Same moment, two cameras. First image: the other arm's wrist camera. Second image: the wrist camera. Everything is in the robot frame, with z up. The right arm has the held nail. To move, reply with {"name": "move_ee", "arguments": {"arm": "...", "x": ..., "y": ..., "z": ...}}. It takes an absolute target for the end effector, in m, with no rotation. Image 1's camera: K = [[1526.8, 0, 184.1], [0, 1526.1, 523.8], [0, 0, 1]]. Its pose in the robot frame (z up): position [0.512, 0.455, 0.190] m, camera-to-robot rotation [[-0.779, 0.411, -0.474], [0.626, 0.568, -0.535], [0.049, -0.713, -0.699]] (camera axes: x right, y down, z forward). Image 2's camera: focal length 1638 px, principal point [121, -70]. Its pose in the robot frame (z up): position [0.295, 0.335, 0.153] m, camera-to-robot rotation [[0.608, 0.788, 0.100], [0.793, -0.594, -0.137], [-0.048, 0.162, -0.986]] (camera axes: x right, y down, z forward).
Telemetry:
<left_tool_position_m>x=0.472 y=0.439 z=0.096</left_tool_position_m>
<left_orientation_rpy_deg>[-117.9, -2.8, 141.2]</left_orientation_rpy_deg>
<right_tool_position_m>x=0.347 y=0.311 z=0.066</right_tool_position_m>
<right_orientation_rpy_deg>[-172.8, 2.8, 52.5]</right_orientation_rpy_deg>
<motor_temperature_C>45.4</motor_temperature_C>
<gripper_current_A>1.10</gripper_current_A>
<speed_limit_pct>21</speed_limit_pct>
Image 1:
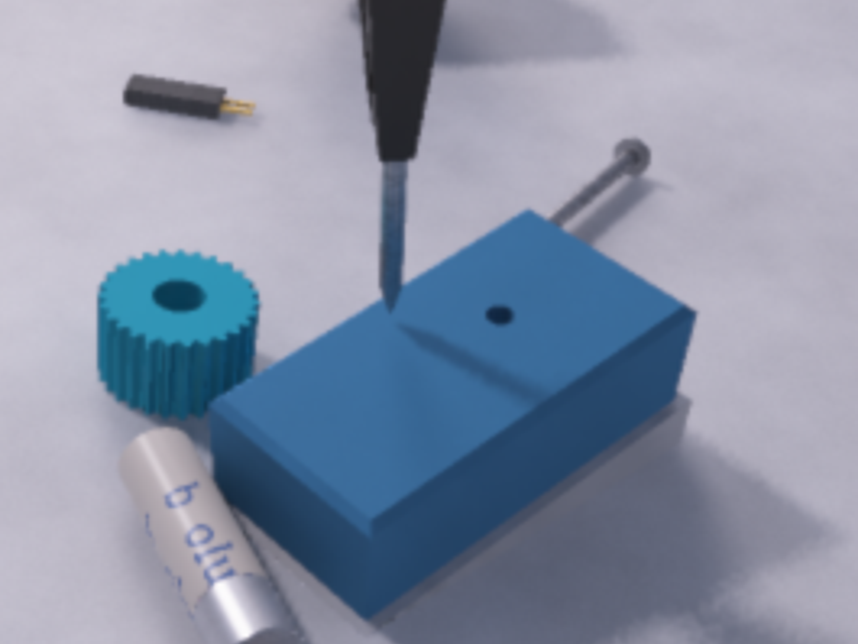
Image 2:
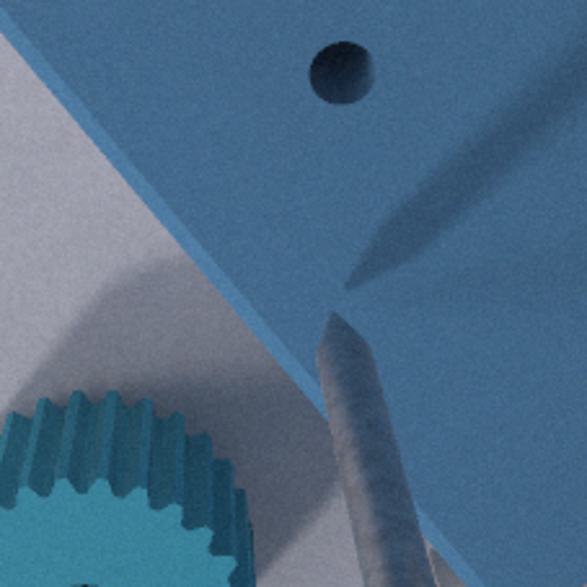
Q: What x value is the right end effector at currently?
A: 0.347
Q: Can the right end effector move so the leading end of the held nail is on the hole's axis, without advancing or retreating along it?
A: {"name": "move_ee", "arguments": {"arm": "right", "x": 0.332, "y": 0.323, "z": 0.068}}
